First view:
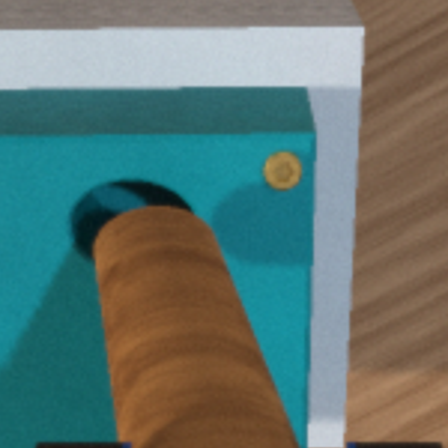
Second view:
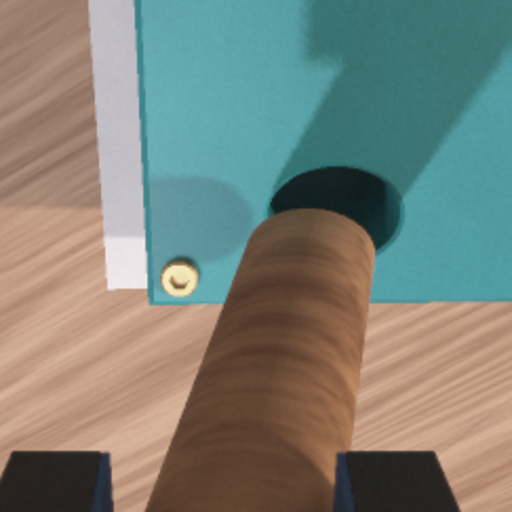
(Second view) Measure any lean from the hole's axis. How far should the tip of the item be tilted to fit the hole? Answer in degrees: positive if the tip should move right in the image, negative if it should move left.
-8°
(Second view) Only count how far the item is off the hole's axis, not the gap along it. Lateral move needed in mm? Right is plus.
4.6 mm
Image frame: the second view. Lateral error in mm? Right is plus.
-4.6 mm
